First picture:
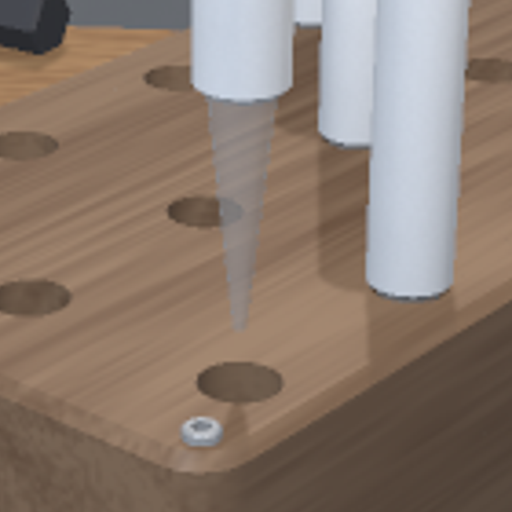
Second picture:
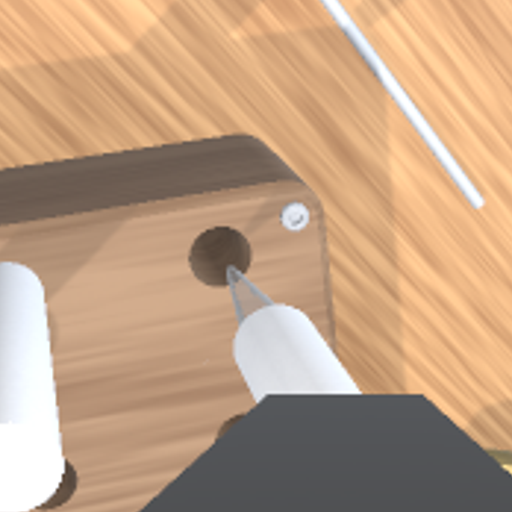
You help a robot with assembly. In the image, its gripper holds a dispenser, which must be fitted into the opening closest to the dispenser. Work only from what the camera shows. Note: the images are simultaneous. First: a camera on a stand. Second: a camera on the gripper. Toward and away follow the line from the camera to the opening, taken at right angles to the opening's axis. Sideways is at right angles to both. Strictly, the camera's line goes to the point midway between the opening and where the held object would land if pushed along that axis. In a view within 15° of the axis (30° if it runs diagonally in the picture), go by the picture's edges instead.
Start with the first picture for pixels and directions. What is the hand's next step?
It's lined up and straight, so push it straight in.
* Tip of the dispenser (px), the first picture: (239, 327)
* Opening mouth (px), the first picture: (239, 382)
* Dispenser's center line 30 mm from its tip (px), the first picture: (242, 80)
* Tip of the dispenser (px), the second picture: (230, 270)
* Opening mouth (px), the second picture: (220, 257)
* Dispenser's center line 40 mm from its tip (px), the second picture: (293, 375)
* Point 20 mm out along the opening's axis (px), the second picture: (245, 299)
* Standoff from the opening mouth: 0.72 cm
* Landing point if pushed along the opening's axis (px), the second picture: (222, 256)
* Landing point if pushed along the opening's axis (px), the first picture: (238, 383)
